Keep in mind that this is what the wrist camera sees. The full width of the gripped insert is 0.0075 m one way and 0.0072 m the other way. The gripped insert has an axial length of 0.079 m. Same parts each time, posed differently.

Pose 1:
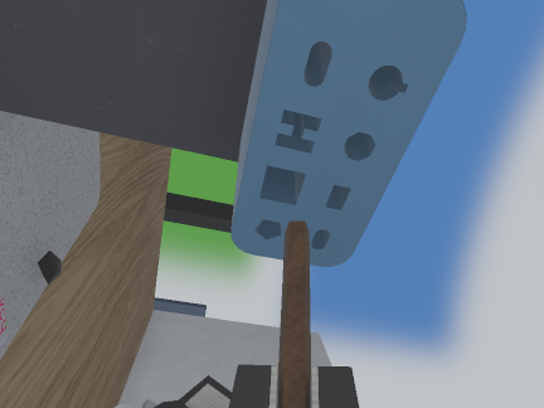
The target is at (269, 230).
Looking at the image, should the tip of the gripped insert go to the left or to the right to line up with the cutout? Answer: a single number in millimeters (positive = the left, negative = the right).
8.9
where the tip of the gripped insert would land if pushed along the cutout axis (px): (296, 210)
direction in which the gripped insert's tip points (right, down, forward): [0.02, -0.73, 0.68]

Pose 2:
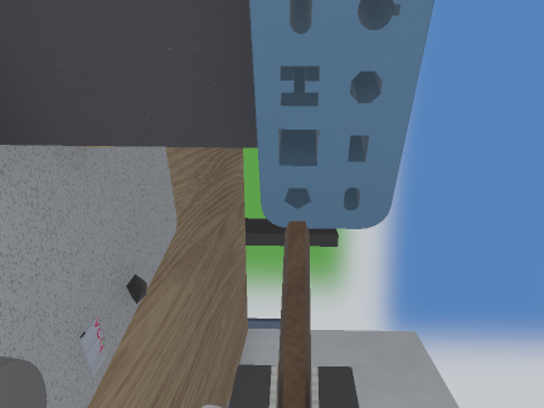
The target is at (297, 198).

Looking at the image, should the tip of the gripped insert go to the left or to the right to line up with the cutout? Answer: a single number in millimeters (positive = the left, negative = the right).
0.0
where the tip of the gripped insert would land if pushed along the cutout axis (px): (297, 198)
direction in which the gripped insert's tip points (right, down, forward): [0.02, -0.73, 0.68]

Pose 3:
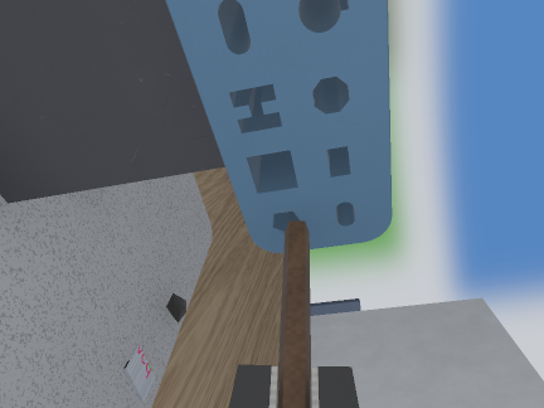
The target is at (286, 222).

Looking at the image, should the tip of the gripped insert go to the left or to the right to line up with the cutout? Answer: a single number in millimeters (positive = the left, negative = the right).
3.3
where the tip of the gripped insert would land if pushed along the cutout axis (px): (297, 228)
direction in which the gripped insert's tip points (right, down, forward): [0.02, -0.73, 0.68]

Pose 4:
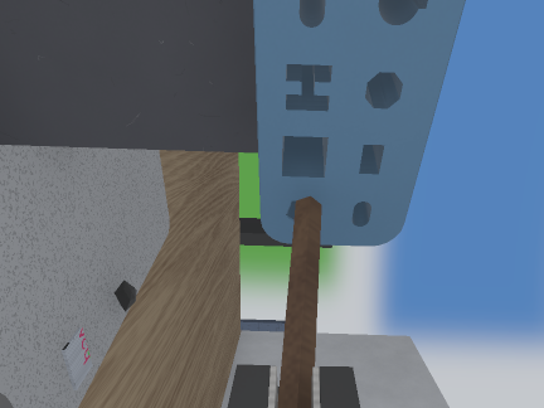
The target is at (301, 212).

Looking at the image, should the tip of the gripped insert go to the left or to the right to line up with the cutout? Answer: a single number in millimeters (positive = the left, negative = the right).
1.9
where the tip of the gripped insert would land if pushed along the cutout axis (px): (308, 201)
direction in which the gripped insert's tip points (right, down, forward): [0.07, -0.84, 0.54]

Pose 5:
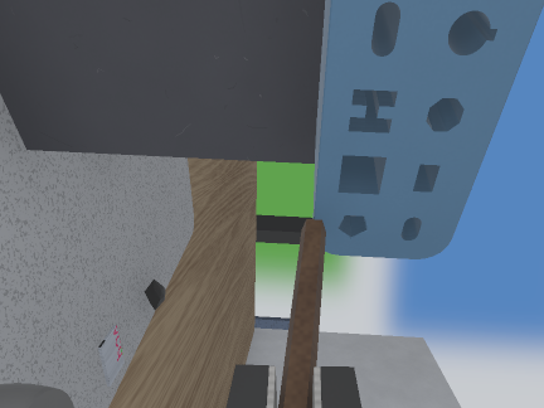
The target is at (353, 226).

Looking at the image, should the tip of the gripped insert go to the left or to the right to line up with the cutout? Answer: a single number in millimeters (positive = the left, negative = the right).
-11.9
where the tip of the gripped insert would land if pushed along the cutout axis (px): (314, 221)
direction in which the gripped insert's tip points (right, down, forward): [0.10, -0.74, 0.67]

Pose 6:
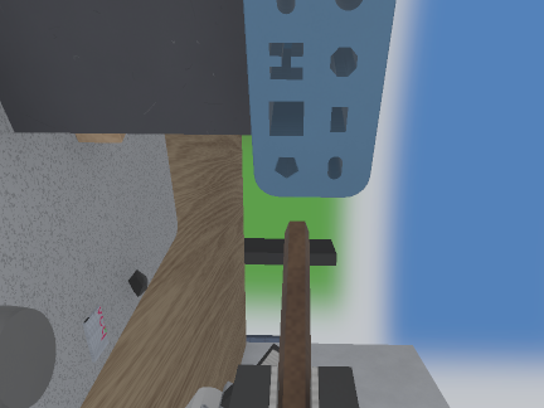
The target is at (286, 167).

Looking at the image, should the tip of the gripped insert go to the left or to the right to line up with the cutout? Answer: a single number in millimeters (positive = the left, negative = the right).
4.3
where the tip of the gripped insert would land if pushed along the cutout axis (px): (298, 167)
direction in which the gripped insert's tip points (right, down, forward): [0.02, -0.73, 0.68]

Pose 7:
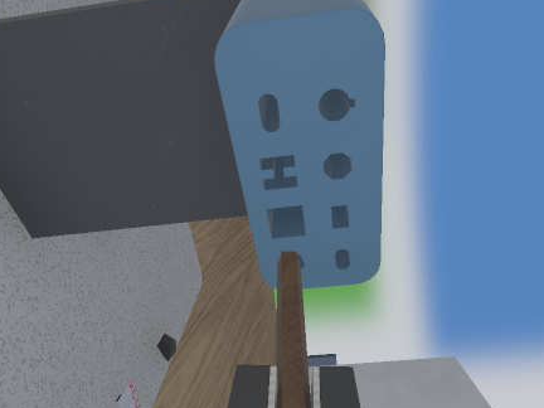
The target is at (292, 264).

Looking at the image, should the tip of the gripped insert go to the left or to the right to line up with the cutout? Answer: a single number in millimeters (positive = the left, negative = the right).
-1.4
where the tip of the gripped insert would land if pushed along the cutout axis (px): (289, 239)
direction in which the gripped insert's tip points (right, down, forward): [-0.02, -0.57, 0.82]

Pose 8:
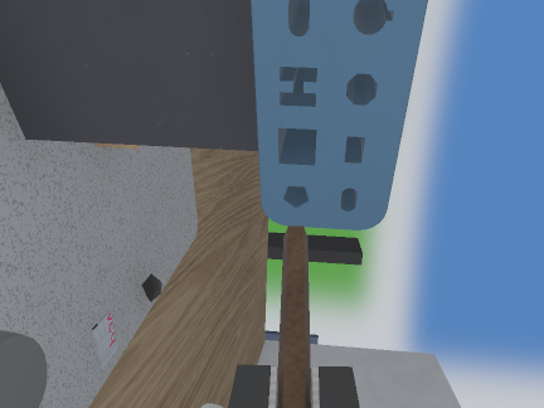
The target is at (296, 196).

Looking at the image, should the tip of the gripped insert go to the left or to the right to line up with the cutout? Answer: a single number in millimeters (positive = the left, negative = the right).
1.8
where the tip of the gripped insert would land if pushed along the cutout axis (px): (301, 198)
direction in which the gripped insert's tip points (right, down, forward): [0.02, -0.71, 0.71]
